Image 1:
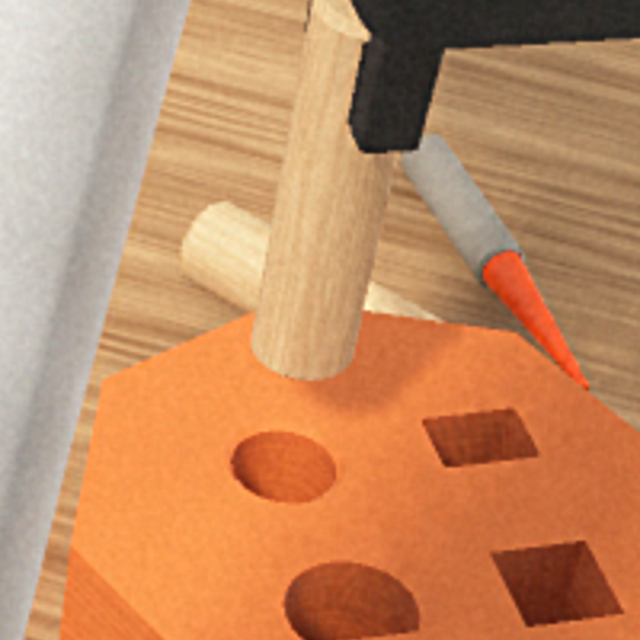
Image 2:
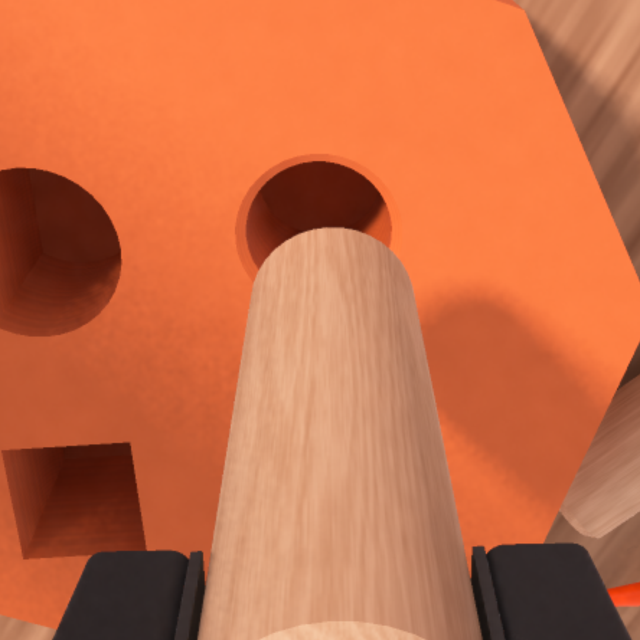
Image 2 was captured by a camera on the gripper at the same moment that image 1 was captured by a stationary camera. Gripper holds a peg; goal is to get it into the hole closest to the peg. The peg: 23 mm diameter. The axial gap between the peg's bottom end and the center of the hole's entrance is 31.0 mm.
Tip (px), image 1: (300, 352)
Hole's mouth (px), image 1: (284, 461)
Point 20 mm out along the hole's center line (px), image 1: (298, 395)
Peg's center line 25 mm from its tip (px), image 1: (318, 263)
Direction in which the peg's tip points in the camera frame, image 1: [-0.06, 0.65, 0.76]
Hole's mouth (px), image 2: (318, 235)
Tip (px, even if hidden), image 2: (332, 300)
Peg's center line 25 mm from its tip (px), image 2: (333, 375)
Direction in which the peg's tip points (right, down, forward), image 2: [0.00, -0.38, 0.92]
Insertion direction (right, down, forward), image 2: [0.00, -0.38, 0.92]
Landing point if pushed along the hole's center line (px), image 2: (331, 231)
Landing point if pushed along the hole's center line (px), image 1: (280, 455)
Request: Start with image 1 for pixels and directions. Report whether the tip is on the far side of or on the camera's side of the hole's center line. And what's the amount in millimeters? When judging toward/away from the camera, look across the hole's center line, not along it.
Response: 1.7 mm to the far side
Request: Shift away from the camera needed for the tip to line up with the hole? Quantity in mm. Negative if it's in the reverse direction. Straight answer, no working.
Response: -1.7
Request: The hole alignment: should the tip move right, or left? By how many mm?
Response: 1.4 mm right
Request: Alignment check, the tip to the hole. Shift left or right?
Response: Right
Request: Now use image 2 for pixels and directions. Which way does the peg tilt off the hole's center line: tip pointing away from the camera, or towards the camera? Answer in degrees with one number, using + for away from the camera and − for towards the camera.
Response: 0
